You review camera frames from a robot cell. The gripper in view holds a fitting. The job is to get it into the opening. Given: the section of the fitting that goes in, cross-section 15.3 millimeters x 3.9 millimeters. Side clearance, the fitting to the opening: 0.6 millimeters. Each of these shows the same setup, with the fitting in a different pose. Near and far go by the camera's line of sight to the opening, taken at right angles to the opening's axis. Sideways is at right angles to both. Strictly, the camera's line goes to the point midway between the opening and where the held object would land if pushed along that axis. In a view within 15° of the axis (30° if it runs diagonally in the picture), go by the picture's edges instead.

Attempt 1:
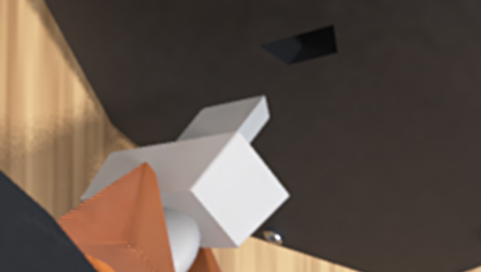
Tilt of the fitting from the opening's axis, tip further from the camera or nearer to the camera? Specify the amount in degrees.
1° further
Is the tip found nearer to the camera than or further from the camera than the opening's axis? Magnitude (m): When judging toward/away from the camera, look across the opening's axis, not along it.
0.0025 m further
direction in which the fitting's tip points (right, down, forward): [0.58, -0.70, 0.42]

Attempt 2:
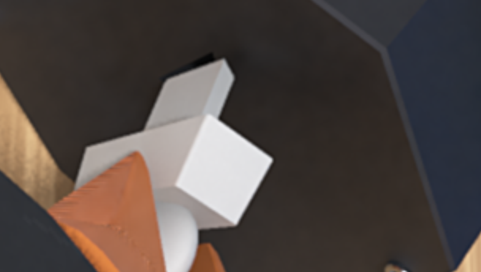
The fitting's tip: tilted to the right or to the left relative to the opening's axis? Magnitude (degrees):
19° left
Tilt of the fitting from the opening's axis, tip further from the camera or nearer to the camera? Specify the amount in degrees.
3° nearer
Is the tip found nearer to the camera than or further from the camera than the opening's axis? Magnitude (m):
0.0069 m nearer
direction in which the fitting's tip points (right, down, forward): [0.37, -0.86, 0.34]

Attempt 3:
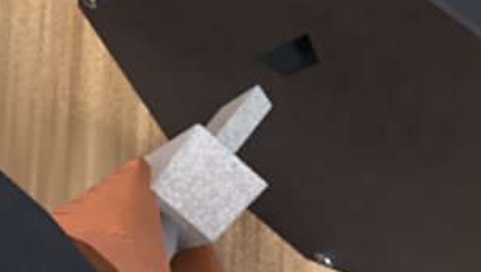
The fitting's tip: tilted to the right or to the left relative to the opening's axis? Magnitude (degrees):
5° left
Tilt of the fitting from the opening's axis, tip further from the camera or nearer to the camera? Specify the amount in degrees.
1° nearer
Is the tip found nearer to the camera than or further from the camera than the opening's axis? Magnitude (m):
0.0021 m nearer
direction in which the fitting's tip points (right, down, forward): [0.62, -0.74, 0.26]

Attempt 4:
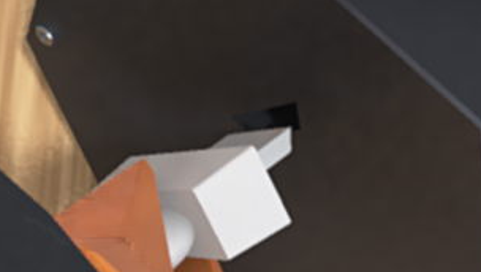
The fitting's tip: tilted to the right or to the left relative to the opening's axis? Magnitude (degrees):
9° right
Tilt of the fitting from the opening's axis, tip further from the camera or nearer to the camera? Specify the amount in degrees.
2° further
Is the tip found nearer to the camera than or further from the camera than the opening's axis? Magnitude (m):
0.0046 m nearer
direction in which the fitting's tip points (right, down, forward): [0.74, -0.51, 0.44]

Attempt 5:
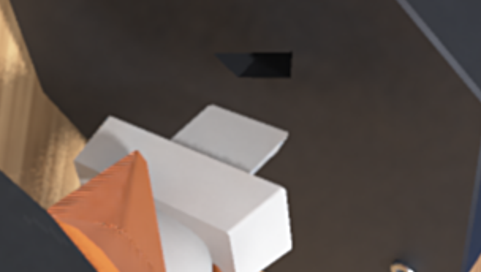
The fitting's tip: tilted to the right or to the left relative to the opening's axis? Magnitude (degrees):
4° right
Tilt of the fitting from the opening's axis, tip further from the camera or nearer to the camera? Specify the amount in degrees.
3° further
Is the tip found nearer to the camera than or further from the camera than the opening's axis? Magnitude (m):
0.0010 m further
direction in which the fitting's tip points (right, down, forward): [0.66, -0.59, 0.47]

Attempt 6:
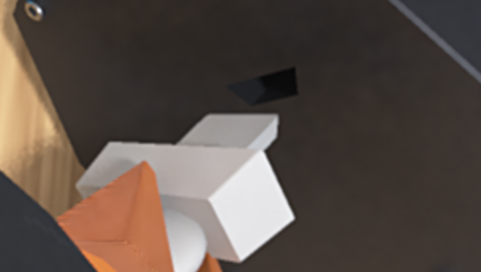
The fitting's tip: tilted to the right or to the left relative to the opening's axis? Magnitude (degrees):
2° right
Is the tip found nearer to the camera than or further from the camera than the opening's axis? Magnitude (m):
0.0037 m nearer
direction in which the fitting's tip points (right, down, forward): [0.64, -0.61, 0.48]

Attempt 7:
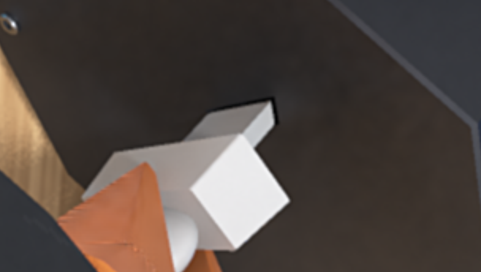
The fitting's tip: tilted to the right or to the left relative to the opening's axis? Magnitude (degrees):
0°
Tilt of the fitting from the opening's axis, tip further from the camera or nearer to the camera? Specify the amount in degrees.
0°
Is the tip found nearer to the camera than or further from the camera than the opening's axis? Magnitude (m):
0.0000 m
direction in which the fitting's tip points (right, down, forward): [0.62, -0.66, 0.43]

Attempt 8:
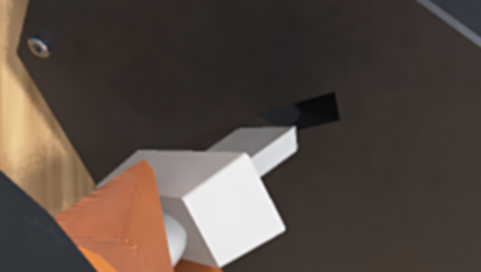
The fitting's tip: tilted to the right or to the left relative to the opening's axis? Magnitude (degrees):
18° right
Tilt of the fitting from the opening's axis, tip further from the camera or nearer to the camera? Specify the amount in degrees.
4° nearer
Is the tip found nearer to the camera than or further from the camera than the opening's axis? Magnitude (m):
0.0025 m further
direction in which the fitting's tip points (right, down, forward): [0.78, -0.53, 0.34]
